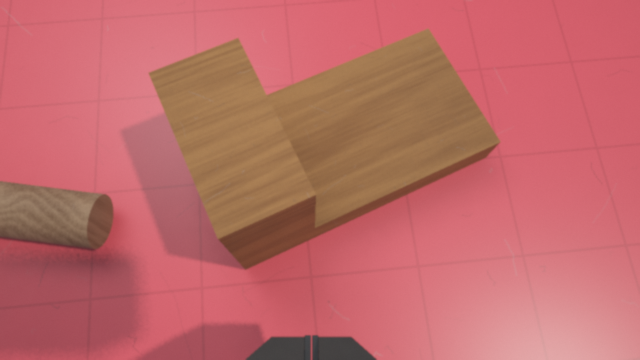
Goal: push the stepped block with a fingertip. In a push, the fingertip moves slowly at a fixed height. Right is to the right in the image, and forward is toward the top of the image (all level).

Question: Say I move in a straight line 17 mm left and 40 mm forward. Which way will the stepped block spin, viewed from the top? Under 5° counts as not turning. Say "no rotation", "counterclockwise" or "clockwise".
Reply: clockwise
